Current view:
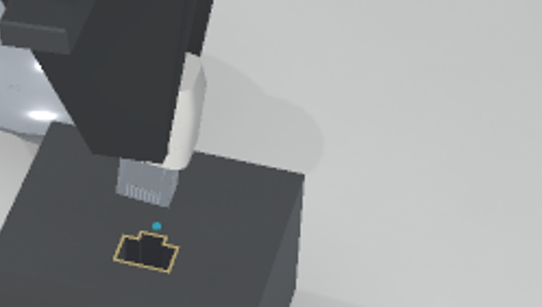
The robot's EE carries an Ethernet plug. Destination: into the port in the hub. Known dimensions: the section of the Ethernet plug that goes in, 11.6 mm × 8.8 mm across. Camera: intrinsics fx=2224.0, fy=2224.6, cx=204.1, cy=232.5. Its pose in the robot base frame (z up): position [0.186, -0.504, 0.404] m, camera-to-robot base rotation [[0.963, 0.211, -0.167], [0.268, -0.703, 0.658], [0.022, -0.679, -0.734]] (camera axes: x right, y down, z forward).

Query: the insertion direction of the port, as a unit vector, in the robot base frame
[0.00, 0.00, -1.00]
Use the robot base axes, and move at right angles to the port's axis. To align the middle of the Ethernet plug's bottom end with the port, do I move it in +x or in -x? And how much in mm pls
0.0 mm
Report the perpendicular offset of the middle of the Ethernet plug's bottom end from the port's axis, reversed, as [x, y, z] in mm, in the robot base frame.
[0.0, 0.0, 0.0]
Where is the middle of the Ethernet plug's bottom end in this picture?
[146, 190]
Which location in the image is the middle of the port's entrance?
[146, 253]
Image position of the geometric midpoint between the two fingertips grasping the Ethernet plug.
[143, 125]
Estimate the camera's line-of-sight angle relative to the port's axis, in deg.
42.2 degrees
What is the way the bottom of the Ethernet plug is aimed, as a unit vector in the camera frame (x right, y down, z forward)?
[-0.11, 0.66, 0.74]
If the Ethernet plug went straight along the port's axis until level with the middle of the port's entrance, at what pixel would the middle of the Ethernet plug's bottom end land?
[146, 253]
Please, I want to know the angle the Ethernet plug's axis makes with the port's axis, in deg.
5.2 degrees
